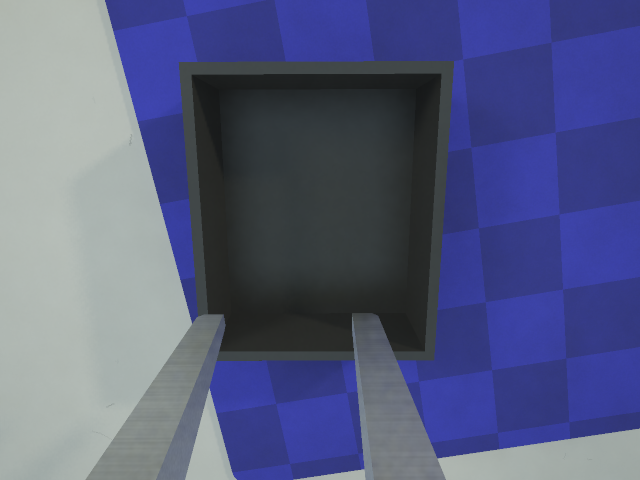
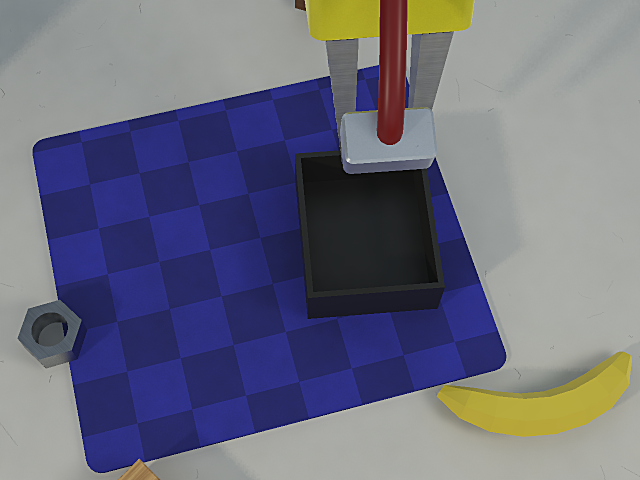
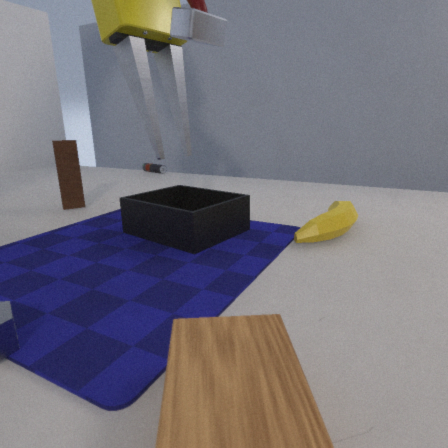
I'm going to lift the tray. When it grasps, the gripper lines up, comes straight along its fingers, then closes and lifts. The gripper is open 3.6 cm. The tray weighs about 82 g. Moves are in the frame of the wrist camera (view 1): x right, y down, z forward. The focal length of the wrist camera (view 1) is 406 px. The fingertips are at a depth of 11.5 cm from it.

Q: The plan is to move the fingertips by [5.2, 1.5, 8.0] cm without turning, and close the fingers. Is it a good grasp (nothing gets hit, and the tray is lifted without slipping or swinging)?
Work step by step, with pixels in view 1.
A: Open fingertips: [372, 318] and [447, 317]
Their height above the table: 0.7 cm
Way in: a finger hits the tray at [378, 345].
Answer: No
